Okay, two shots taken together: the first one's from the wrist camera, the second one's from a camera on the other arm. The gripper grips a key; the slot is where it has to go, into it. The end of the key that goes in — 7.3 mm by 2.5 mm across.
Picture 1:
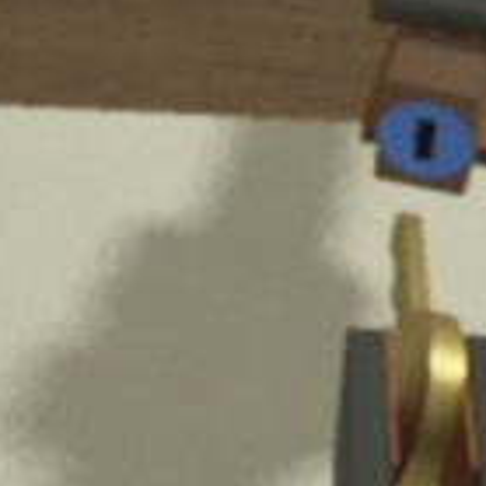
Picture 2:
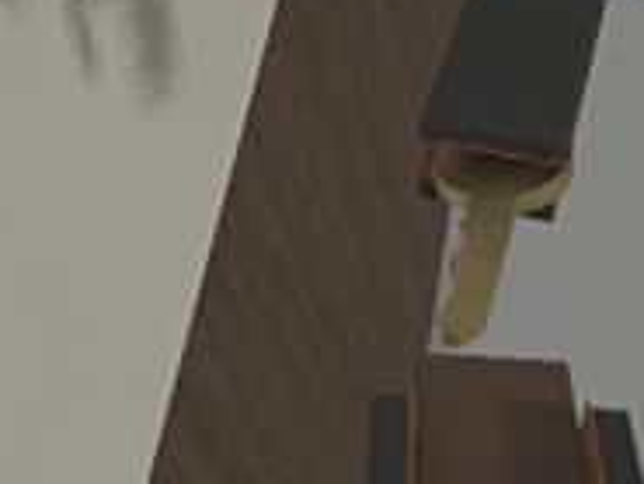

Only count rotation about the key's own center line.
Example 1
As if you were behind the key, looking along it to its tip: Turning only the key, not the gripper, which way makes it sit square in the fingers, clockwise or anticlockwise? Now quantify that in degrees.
Anticlockwise, 12°
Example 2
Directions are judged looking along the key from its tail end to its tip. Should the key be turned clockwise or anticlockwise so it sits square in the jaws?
Anticlockwise
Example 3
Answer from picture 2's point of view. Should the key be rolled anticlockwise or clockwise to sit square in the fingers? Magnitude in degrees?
Clockwise, 12°
